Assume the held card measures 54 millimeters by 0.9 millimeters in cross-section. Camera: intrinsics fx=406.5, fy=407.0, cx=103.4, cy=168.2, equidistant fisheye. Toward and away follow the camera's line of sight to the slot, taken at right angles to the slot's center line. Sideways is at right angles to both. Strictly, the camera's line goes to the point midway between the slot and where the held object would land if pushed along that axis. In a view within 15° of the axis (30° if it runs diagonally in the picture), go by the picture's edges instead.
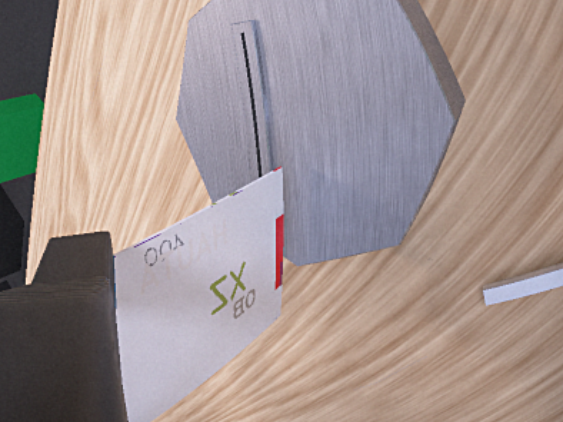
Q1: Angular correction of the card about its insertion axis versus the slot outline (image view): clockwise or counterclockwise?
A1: counterclockwise

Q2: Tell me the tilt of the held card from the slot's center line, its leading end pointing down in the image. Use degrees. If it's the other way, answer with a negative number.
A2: -1

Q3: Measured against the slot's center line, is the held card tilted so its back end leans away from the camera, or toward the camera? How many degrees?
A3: 1° away
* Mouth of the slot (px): (254, 119)
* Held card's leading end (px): (282, 247)
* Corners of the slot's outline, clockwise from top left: (241, 36), (244, 35), (263, 198), (260, 197)
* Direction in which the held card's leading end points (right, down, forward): [0.81, -0.29, 0.52]
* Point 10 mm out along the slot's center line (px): (236, 125)
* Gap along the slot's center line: 4.6 mm
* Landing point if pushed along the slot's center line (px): (289, 242)
